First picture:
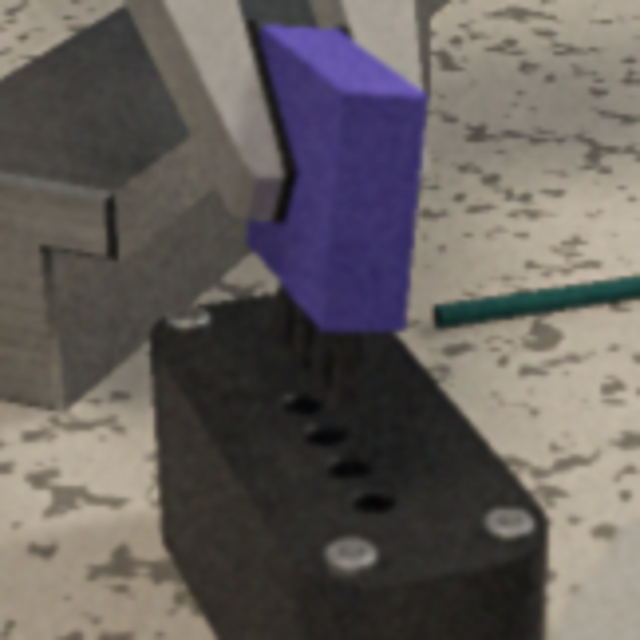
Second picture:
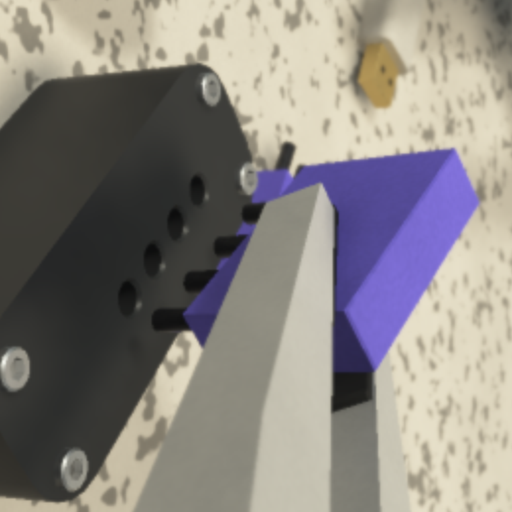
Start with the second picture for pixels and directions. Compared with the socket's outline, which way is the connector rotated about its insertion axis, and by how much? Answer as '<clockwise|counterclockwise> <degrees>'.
clockwise 4
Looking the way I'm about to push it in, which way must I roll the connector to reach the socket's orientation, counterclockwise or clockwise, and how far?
Counterclockwise, 4°.
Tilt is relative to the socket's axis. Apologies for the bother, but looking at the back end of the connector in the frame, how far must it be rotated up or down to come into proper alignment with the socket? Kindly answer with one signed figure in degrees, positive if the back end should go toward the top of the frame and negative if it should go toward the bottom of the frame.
-2°
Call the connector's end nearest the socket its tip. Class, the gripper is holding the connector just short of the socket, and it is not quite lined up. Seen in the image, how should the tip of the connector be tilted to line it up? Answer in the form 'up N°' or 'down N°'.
up 2°
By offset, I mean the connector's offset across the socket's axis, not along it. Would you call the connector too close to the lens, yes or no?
Yes
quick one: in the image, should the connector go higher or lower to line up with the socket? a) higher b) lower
a
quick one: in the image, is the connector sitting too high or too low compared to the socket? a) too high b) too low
b
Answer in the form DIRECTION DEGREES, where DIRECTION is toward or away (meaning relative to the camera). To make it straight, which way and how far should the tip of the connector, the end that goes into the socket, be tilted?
toward 11
